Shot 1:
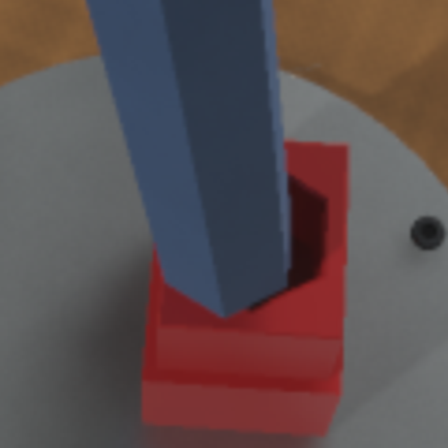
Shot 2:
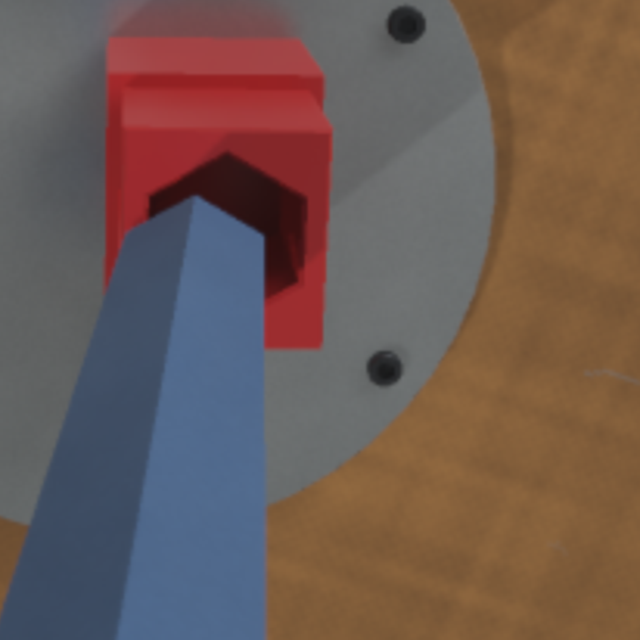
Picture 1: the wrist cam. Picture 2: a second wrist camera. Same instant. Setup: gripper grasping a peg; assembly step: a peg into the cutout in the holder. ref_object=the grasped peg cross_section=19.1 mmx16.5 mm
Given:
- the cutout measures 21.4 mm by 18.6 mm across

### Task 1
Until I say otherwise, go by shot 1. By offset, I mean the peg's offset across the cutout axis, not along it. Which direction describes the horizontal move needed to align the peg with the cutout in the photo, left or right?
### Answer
Right
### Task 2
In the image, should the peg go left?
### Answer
No
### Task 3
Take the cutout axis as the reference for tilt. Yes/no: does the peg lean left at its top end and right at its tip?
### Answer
yes
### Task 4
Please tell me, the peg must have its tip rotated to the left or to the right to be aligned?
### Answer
To the left.
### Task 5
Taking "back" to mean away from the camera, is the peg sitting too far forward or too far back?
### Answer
too far forward
